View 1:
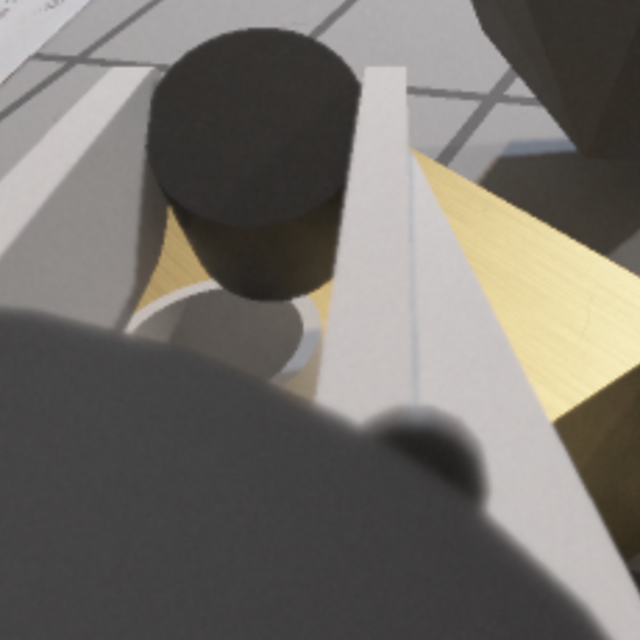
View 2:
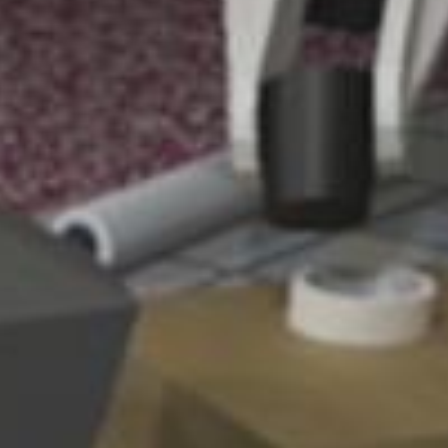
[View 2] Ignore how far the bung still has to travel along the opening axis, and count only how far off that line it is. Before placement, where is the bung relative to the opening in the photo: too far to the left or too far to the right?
It's too far to the left.

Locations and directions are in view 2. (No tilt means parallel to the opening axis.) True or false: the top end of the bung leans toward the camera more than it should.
False

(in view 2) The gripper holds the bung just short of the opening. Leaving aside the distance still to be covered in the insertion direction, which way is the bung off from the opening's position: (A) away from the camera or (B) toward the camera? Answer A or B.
B

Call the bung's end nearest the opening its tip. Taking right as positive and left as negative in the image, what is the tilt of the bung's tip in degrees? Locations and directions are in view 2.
6°
